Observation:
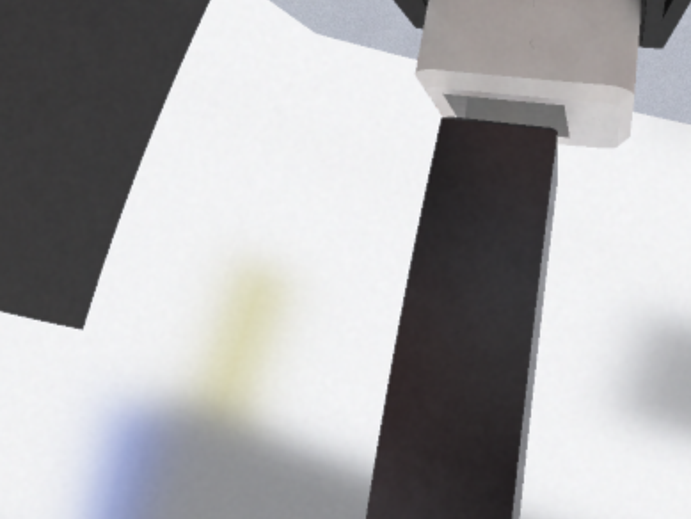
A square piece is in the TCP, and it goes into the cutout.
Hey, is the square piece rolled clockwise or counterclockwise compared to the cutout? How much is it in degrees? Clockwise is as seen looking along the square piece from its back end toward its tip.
Clockwise, 2°

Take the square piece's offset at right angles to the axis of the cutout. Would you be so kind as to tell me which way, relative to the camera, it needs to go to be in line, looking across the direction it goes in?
Away from the camera

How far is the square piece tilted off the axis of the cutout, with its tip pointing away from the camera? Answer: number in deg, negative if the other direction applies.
+14

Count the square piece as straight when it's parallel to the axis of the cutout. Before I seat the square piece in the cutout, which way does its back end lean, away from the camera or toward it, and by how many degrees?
Toward the camera, by 14 degrees.

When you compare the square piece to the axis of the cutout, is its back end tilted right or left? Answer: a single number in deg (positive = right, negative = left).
-2

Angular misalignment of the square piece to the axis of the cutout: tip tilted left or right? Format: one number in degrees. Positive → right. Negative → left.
+2

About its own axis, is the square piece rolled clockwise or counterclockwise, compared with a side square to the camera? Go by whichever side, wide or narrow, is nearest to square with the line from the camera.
Counterclockwise
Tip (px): (503, 146)
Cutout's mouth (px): (509, 117)
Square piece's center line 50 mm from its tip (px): (456, 458)
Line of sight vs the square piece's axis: 62°
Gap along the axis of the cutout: 6 mm
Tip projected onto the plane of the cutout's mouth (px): (507, 113)
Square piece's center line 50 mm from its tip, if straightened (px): (468, 456)
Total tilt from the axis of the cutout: 14°
